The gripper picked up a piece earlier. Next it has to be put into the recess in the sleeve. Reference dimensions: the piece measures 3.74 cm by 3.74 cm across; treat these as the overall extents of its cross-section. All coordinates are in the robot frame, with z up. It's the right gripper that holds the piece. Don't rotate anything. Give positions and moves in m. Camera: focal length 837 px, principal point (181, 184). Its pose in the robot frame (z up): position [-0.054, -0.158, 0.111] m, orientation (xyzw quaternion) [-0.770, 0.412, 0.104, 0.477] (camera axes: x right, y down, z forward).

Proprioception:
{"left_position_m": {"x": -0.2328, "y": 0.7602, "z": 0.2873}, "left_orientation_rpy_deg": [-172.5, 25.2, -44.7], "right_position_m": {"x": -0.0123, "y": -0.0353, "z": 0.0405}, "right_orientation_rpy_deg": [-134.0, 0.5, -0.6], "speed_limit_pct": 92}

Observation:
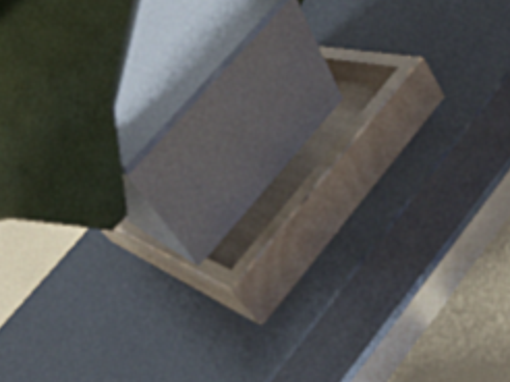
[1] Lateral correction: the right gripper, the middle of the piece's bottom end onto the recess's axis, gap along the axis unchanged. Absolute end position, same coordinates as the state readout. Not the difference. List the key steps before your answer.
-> Now at {"x": -0.0123, "y": -0.0353, "z": 0.0405}
Move by {"x": 0.0061, "y": 0.0003, "z": 0.0000}
x: -0.0123 + 0.0061 = -0.0062
y: -0.0353 + 0.0003 = -0.0350
z: 0.0405 + 0.0000 = 0.0405
Answer: {"x": -0.0062, "y": -0.0350, "z": 0.0405}
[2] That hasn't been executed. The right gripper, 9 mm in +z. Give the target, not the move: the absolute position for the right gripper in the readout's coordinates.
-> {"x": -0.0123, "y": -0.0353, "z": 0.0495}
